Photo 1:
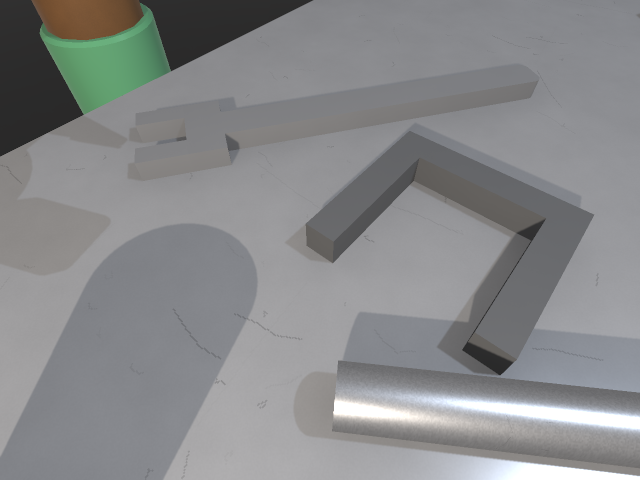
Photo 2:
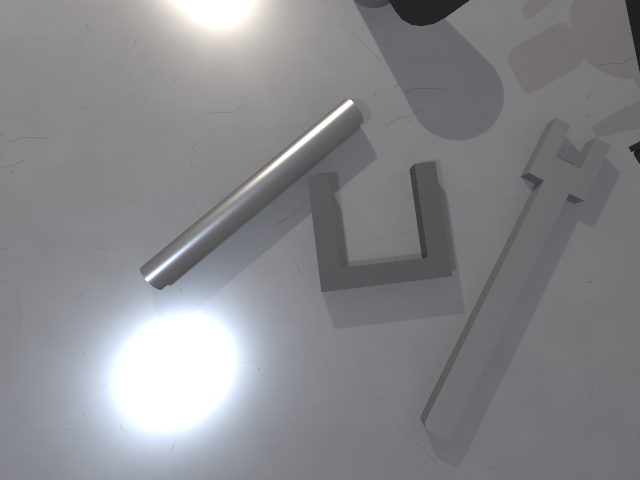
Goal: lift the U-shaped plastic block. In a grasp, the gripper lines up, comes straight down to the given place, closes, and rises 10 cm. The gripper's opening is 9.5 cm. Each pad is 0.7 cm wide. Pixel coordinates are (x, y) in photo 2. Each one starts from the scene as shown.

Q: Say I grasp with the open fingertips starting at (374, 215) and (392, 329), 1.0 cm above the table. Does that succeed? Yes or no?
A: Yes

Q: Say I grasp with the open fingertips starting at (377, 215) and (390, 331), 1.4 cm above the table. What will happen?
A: It's held firmly, and lifts cleanly.

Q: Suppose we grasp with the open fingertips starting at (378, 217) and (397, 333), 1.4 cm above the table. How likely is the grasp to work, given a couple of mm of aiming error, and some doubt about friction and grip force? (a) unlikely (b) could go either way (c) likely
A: c

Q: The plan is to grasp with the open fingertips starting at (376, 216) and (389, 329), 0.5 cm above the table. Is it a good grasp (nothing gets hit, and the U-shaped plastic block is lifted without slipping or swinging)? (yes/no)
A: yes
